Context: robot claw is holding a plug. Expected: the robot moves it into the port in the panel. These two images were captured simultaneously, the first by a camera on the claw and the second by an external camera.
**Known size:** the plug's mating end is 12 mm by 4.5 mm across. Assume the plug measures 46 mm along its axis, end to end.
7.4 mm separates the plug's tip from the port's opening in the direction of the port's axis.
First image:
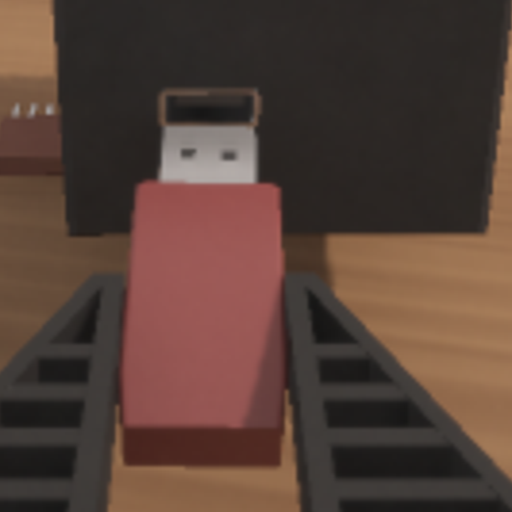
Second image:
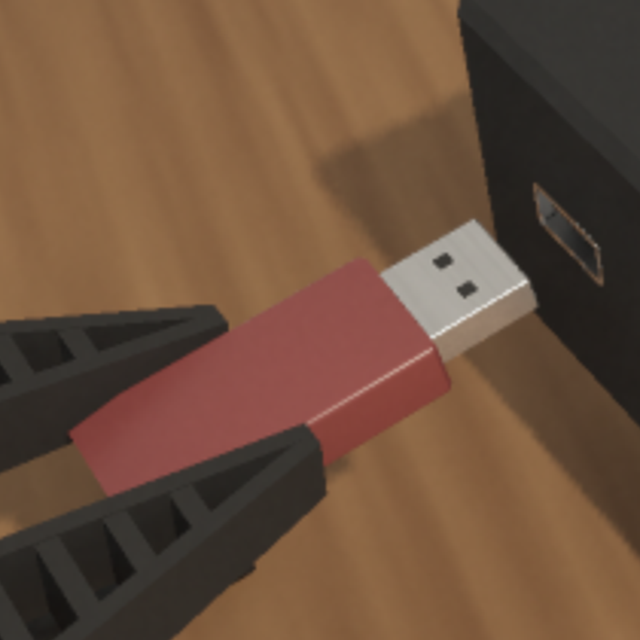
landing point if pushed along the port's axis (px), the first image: (208, 108)
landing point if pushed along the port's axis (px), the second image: (567, 232)
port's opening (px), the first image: (209, 109)
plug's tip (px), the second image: (507, 261)
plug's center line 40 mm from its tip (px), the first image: (202, 395)
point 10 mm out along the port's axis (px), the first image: (209, 149)

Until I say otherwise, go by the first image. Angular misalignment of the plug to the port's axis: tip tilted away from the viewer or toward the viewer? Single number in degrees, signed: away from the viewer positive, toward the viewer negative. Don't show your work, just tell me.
-8

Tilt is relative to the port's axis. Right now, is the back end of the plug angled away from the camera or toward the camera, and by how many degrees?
Away from the camera, 8 degrees
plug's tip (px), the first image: (209, 138)
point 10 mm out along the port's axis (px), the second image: (486, 272)
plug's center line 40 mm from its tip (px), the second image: (163, 465)
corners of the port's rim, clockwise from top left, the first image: (164, 94), (253, 94), (253, 123), (165, 123)
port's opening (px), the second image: (568, 233)

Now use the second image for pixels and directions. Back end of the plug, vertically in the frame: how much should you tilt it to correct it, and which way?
5°, up

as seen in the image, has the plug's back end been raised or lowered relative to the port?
it's been lowered.
